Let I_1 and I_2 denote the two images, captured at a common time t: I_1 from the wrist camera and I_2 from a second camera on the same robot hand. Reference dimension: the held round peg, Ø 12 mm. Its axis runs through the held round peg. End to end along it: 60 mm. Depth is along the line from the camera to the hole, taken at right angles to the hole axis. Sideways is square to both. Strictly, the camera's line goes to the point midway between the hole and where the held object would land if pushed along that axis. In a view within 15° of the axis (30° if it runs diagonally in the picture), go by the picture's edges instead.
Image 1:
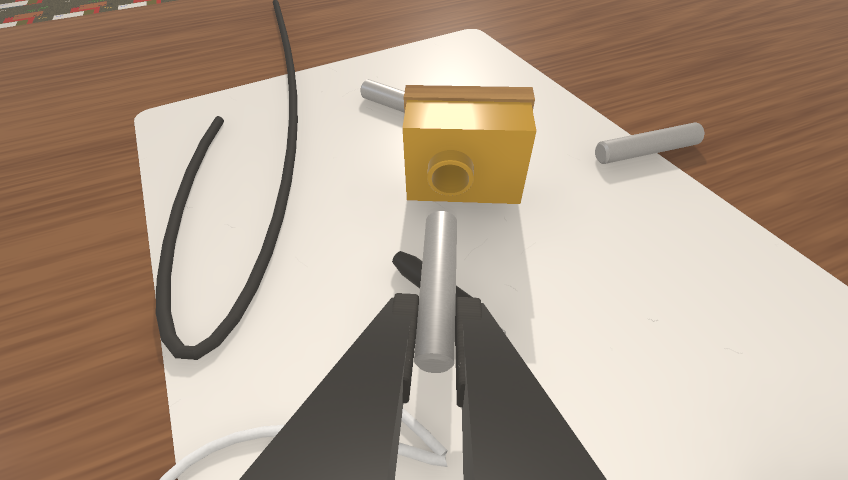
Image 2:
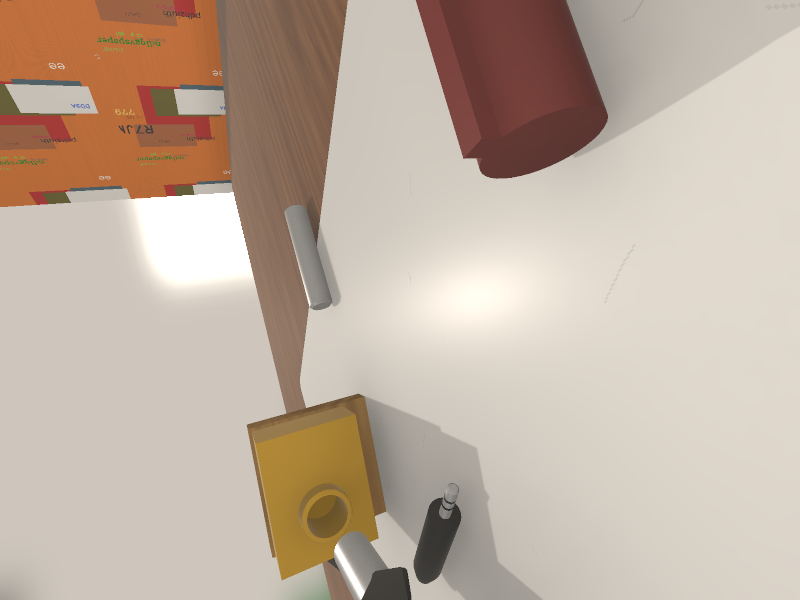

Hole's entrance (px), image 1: (450, 179)
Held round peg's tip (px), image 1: (441, 219)
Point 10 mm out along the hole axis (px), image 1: (449, 196)
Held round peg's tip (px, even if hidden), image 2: (350, 548)
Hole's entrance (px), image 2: (327, 516)
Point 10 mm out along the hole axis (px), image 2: (334, 528)
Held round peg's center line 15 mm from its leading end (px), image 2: (365, 573)
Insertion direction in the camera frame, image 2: [-0.39, 0.06, 0.92]
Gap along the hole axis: 21.0 mm
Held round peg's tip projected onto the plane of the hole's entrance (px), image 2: (334, 521)
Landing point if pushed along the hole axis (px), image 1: (443, 183)
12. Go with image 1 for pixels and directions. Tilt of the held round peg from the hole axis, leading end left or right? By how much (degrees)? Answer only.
0°
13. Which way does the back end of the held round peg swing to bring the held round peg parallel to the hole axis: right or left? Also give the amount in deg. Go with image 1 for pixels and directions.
0°
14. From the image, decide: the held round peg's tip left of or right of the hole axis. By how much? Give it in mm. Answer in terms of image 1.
Left, 2.8 mm
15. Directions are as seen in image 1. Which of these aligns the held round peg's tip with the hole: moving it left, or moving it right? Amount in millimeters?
Right, 2.8 mm
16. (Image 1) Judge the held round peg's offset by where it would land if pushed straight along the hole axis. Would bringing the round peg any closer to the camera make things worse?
No
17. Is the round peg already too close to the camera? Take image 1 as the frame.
No
